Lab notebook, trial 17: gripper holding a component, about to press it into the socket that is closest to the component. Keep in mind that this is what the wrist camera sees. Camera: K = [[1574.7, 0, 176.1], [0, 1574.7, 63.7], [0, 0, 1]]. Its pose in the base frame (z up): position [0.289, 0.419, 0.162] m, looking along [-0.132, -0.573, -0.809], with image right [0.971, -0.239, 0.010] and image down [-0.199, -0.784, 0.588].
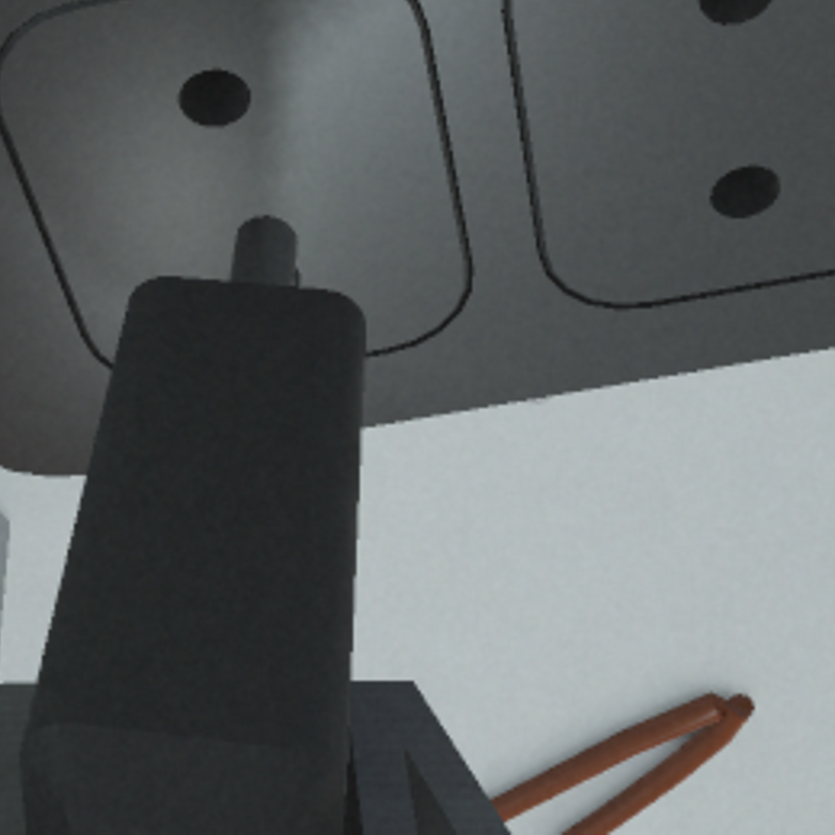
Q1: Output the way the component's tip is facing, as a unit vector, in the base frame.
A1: [0.12, -0.11, -0.99]
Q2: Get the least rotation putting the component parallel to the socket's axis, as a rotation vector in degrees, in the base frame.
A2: [6, 7, 0]
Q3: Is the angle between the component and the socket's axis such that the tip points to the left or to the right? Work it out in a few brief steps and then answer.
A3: Tip at (263, 338)
30 mm back along its center line: (220, 682)
If it were straight, that would be at (291, 710)
The difference has a component of 68.7 px to the left
At about 17.12 px/mm, that's 68.7 / 17.12 = 4.0 mm
Its tail end leans asin(4.0 / 30) = 8° that way, so its tip points to the right
Answer: Right
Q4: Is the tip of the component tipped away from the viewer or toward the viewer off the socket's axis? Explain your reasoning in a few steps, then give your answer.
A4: Tip at (263, 338)
30 mm back along its center line: (220, 682)
If it were straight, that would be at (291, 710)
The difference has a component of 26.0 px toward the viewer
At about 9.79 px/mm, that's 26.0 / 9.79 = 2.7 mm
Its tail end leans asin(2.7 / 30) = 5° that way, so its tip points away from the viewer
Answer: Away
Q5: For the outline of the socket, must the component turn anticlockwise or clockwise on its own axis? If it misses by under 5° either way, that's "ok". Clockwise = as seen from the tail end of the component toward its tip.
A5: Anticlockwise
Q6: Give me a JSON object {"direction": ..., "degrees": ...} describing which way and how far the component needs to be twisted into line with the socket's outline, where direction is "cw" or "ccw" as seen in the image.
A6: {"direction": "ccw", "degrees": 13}
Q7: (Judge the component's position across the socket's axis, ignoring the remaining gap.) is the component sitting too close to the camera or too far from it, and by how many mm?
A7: too far from the camera, 5.7 mm
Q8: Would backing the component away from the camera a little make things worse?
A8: Yes
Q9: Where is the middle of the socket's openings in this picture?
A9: (242, 193)
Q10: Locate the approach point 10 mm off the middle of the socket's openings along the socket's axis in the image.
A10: (248, 284)
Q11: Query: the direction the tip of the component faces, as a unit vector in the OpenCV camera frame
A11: [0.13, -0.52, 0.84]
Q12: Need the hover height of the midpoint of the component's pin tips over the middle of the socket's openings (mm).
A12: 9.9 mm
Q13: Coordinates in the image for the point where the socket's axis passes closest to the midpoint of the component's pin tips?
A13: (248, 283)
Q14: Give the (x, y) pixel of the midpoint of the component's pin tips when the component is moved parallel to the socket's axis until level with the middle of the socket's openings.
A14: (256, 247)
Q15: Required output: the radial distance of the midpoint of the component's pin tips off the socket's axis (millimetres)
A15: 5.7 mm
